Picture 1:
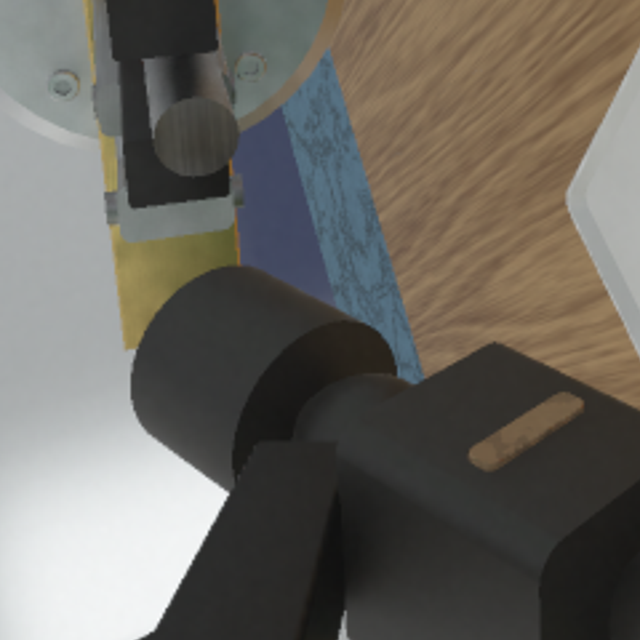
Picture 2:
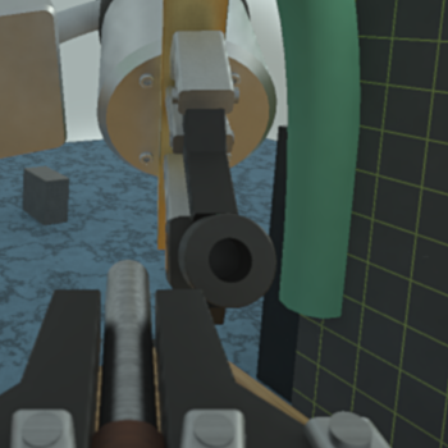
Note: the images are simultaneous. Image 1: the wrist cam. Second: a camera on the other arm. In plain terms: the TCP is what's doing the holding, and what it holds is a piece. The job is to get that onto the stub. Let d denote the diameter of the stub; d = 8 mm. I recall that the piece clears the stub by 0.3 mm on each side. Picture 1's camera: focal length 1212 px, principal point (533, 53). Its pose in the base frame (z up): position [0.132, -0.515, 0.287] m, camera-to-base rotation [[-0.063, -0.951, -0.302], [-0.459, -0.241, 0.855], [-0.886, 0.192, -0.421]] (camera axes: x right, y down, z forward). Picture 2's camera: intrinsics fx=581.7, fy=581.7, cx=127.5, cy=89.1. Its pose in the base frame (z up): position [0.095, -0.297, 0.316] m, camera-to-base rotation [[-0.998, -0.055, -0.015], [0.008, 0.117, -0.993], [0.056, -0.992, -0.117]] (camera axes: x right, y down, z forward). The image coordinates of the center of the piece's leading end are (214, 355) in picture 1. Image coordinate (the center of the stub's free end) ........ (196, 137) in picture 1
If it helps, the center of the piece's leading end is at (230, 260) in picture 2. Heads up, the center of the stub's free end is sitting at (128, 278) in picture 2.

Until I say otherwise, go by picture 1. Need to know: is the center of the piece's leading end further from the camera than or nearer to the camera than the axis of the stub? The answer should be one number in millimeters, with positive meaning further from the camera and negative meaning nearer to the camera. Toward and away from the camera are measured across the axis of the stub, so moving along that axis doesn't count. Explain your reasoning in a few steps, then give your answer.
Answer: Picture 1: leading end at (214, 355), stub at (196, 137)
Picture 2: leading end at (230, 260), stub at (128, 278)
Let g be the gap along the axis, d the offset away from picture 1's camera, and s the offset to the right in picture 1
s ≈ -2.2 mm
In picture 1 it looks 20.9 mm out along the axis: 0.34 g + 0.94 d + 0.03 s = 20.9
In picture 2 it looks 3.5 mm out along the axis: 0.55 g - 0.07 d - 0.83 s = 3.5
Solving: g = 5.6 mm, d = 20.3 mm
Answer: 20.3
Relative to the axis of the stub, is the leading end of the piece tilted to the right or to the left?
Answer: left
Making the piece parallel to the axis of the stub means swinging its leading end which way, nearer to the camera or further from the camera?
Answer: further
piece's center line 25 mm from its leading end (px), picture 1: (386, 461)
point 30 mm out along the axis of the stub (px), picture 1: (226, 271)
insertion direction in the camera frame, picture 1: [-0.32, -0.27, 0.91]
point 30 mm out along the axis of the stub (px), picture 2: (128, 206)
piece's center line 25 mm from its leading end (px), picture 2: (213, 255)
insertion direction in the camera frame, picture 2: [0.00, 0.26, -0.97]
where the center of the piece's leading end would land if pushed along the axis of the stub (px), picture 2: (235, 276)
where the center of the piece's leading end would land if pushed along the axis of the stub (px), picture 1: (209, 327)
